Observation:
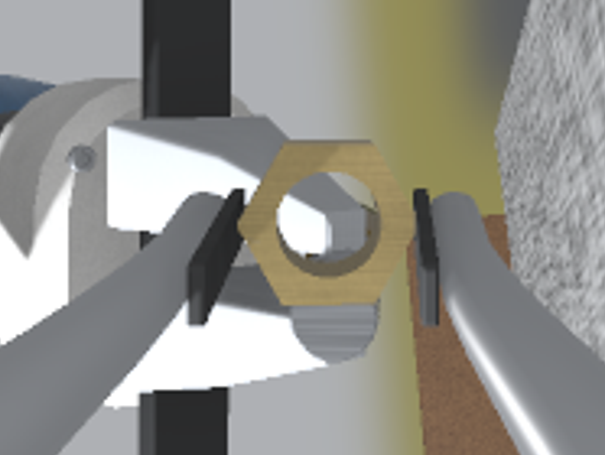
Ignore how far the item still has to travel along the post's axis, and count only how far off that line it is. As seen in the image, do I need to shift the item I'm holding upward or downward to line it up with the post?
downward
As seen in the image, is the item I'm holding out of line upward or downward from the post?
upward
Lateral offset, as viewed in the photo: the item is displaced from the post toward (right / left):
Left
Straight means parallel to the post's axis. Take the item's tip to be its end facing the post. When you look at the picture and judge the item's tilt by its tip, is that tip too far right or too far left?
The tip is too far left.
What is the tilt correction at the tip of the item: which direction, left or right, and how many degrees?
Right, 5°
